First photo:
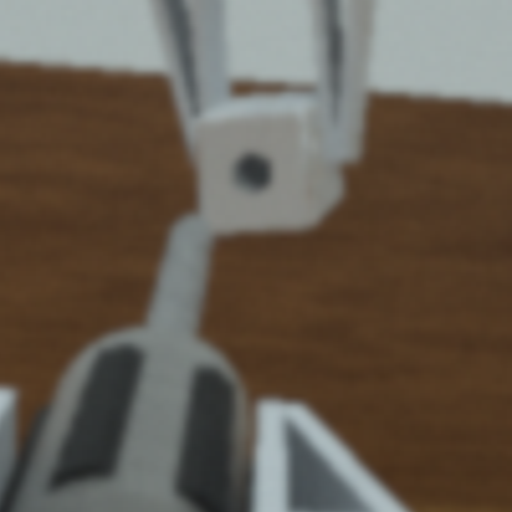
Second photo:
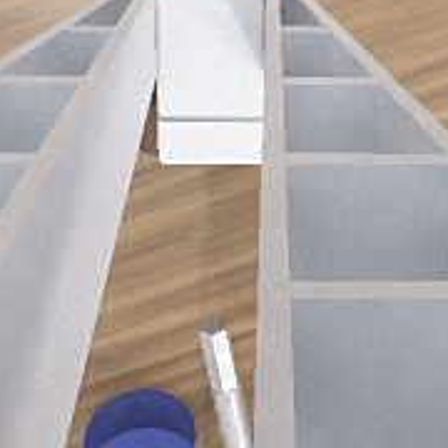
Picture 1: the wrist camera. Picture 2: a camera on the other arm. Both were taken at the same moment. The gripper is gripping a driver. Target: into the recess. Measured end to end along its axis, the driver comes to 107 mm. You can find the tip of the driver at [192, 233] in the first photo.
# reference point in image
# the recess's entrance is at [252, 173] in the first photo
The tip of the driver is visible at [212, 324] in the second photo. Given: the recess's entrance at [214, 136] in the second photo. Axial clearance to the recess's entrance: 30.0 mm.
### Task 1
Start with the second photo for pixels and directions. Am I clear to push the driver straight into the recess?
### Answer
Not yet. Swing the driver's back end 10° left, pivoting on its tip. Shift the driver 2 mm closer to the camera. Then slide it straight in.
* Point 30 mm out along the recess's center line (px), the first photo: [196, 214]
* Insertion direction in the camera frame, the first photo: [0.14, -0.11, 0.98]
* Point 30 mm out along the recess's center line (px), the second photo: [216, 334]
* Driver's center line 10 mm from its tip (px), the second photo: [224, 381]
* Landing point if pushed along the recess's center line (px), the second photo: [210, 128]
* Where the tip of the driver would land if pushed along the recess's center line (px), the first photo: [248, 190]
